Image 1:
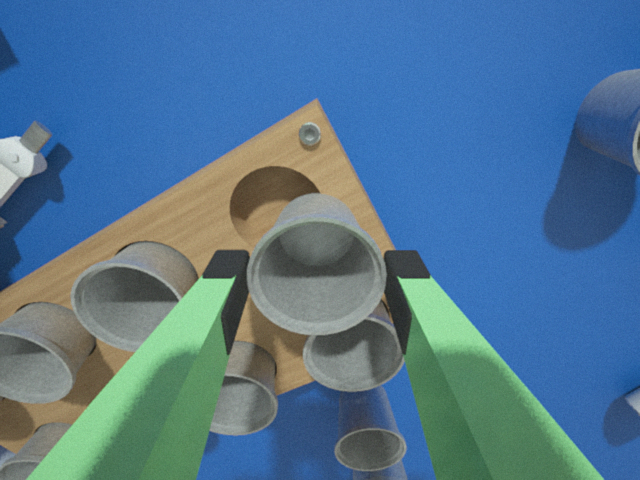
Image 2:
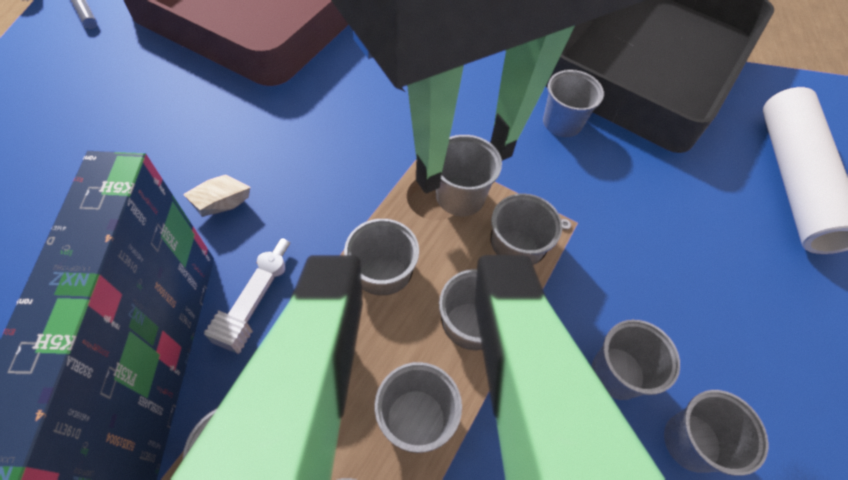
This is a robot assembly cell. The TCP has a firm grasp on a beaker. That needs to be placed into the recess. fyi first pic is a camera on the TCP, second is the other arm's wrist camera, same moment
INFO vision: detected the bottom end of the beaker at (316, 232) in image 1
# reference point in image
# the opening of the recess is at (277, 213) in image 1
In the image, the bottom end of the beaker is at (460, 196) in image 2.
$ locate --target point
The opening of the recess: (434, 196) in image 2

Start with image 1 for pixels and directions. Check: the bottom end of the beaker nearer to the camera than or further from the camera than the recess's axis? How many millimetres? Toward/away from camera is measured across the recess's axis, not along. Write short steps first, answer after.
Image 1: leading end at (316, 232), recess at (277, 213)
Image 2: leading end at (460, 196), recess at (434, 196)
Let g be the gap along the axis, d the offset away from image 1's camera, and s the offset to the right in image 1
s ≈ 13.2 mm
In image 1 it looks 2.4 mm out along the axis: 0.4 g + 0.91 d - 0.14 s = 2.4
In image 2 it looks 1.8 mm out along the axis: 0.58 g - 0.72 d + 0.37 s = 1.8
Solving: g = 0.3 mm, d = 4.5 mm
Answer: 4.5 mm further
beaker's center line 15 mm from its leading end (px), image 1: (316, 254)
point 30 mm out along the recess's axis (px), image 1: (263, 262)
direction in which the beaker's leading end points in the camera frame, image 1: [-0.01, -0.44, 0.90]
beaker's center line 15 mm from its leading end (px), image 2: (463, 178)
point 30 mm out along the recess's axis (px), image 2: (438, 160)
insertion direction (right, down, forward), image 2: [-0.05, 0.50, 0.86]
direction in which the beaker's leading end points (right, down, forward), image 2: [-0.04, 0.52, 0.85]
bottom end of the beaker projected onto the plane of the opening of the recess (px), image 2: (460, 196)
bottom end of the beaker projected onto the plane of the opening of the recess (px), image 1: (316, 231)
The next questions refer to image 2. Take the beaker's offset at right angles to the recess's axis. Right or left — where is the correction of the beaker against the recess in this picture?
Left
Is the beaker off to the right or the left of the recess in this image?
The right
